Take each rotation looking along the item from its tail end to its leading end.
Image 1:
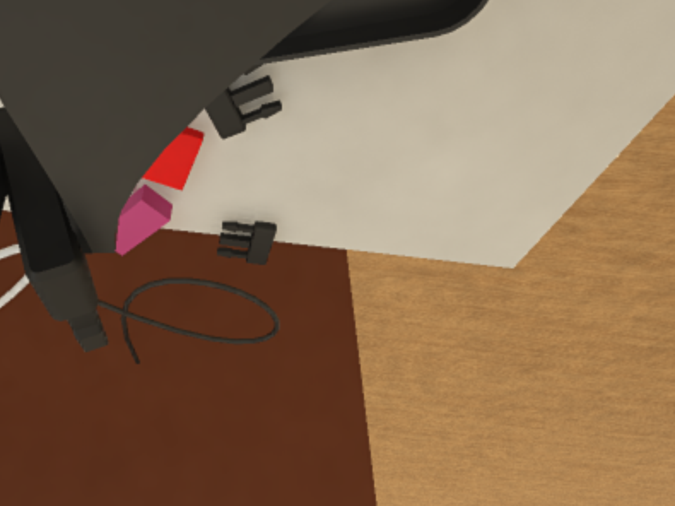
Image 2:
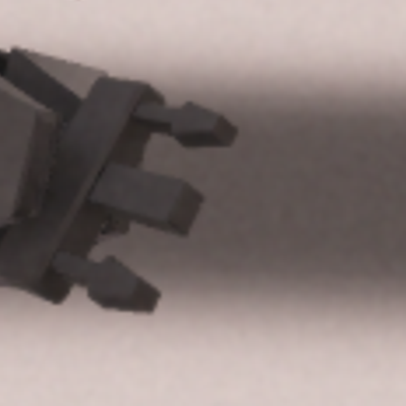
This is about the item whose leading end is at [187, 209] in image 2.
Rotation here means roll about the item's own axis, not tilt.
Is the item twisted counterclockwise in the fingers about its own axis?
yes
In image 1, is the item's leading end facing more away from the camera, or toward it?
away
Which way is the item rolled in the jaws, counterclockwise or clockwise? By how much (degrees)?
20° counterclockwise
